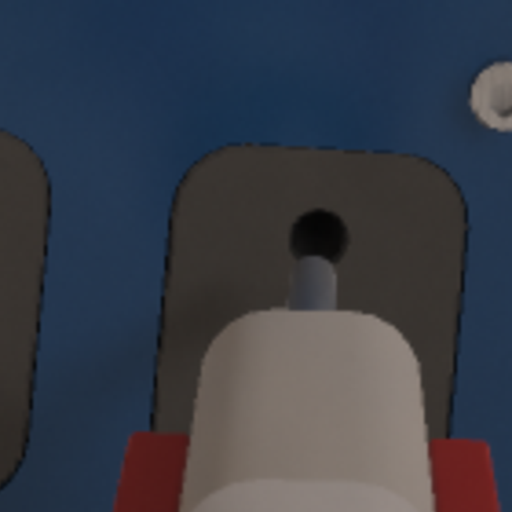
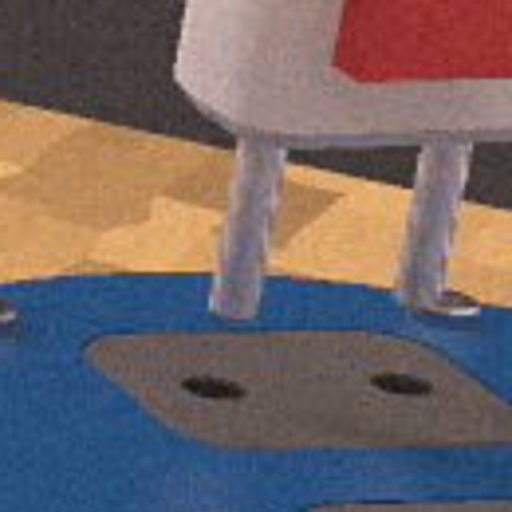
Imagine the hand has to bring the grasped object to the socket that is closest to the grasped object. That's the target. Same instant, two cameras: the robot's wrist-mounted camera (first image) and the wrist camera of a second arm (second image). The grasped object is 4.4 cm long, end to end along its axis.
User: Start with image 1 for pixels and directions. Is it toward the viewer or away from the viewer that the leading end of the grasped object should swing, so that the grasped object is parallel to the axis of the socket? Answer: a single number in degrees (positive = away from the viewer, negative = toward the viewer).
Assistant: -1

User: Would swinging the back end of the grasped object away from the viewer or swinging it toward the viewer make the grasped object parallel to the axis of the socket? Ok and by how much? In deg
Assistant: 1° away

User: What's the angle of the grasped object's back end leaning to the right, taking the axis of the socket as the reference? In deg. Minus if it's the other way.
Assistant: -3

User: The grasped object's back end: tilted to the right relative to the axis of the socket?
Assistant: no

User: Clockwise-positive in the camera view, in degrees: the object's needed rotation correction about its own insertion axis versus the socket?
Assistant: 4°

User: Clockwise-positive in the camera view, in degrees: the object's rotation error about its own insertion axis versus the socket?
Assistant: -4°
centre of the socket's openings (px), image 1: (309, 336)
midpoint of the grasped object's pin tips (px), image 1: (310, 381)
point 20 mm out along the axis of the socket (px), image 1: (321, 466)
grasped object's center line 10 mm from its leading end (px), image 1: (308, 446)
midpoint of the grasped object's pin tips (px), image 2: (324, 308)
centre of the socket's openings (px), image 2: (308, 386)
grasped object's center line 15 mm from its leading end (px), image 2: (355, 150)
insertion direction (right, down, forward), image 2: [-0.11, 0.93, 0.36]
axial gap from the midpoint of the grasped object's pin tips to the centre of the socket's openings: 7.5 mm
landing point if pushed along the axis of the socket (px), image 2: (310, 387)
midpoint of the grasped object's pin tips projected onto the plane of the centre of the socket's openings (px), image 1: (306, 336)

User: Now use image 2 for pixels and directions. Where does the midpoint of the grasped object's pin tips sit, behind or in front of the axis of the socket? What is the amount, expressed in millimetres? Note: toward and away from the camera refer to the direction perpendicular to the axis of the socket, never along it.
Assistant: 0.3 mm in front

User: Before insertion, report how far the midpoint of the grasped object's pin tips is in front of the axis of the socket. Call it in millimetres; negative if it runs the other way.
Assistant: +0.3
